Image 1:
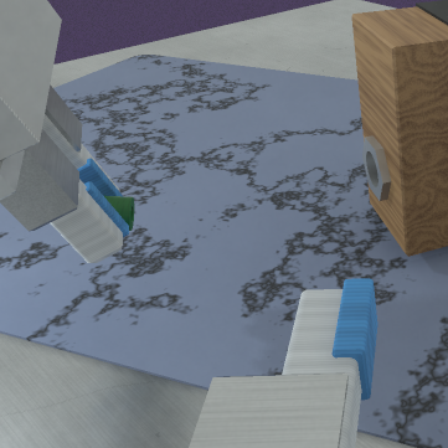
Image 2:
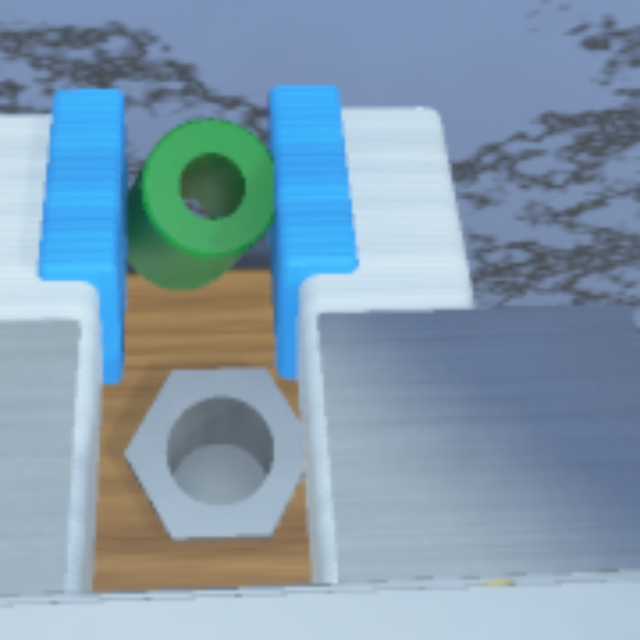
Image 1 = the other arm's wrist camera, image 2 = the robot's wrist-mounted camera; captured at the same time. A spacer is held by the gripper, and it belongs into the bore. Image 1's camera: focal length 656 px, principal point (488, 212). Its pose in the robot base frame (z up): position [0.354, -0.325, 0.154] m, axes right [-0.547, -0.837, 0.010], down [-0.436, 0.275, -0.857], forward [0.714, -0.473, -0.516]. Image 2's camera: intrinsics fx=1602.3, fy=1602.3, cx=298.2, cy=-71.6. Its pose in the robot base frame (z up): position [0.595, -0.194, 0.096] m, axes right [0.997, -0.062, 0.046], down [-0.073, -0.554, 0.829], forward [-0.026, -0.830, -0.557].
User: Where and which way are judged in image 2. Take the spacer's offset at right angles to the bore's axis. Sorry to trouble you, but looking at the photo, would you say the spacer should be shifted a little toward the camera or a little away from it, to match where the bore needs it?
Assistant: away
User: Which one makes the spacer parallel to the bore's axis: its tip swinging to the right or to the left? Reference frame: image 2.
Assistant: right
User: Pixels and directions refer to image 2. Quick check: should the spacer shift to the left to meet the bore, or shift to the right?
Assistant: It should shift to the right.
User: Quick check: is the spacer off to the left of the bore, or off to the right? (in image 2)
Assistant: It's off to the left.
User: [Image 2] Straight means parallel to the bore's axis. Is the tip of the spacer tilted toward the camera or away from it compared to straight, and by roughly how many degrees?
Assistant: Away from the camera, 13°
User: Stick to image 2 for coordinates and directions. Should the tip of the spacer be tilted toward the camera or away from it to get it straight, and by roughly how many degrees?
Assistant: Toward the camera, 13°
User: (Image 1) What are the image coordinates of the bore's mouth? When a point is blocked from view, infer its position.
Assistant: (372, 169)
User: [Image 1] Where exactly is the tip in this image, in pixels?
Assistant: (132, 213)
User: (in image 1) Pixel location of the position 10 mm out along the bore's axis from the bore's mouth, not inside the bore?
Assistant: (347, 174)
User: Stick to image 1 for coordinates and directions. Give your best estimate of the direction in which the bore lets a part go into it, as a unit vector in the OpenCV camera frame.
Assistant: [0.89, -0.23, 0.39]
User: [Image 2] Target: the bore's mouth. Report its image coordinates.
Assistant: (220, 450)
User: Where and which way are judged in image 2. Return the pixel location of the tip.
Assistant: (181, 226)
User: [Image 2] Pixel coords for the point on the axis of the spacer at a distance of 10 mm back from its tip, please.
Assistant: (198, 204)
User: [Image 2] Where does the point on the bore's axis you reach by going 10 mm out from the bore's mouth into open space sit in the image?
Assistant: (220, 428)
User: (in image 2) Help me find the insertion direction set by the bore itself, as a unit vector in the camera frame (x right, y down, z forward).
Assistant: [-0.05, 0.56, 0.83]
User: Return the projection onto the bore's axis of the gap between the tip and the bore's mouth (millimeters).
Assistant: 86 mm
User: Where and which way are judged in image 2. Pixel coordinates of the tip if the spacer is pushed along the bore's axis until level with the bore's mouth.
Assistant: (189, 483)
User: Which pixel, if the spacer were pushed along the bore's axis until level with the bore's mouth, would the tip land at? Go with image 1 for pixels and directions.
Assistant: (374, 164)
